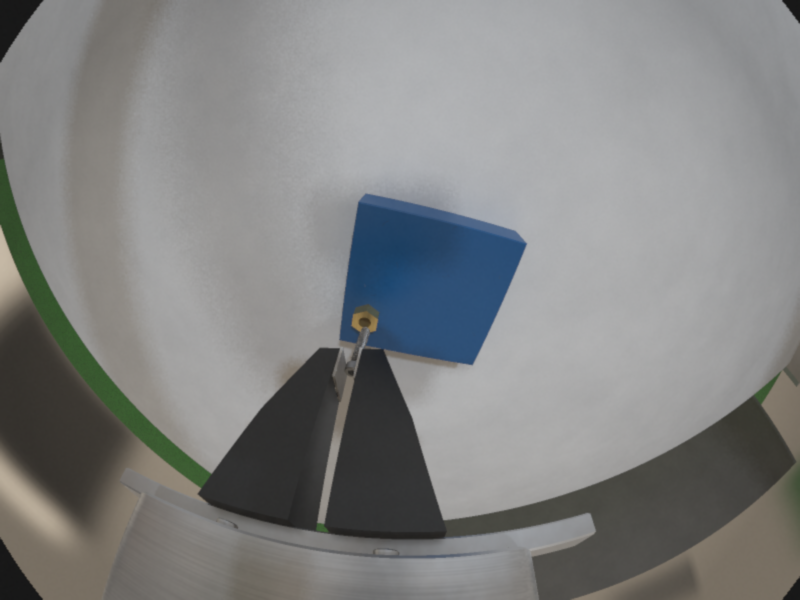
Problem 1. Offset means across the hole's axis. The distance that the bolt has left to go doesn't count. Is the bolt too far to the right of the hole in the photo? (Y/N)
Y
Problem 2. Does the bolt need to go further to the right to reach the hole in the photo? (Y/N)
N
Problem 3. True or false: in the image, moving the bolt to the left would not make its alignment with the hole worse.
True
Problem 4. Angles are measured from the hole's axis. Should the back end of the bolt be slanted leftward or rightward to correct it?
It should be slanted rightward.
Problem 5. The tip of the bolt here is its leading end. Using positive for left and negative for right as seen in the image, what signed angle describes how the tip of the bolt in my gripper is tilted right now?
-3°
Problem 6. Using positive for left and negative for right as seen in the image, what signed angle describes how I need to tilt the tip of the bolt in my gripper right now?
3°
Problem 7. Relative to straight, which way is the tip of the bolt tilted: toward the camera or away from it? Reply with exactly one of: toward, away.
toward
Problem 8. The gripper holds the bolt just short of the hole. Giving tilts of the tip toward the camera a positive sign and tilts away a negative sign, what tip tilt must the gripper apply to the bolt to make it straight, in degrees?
-6°
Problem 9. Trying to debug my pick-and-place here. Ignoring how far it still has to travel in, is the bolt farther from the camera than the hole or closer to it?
Farther
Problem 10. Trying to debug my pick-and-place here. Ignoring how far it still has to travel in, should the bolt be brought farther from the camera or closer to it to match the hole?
Closer
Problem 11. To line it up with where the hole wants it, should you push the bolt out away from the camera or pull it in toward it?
Pull in
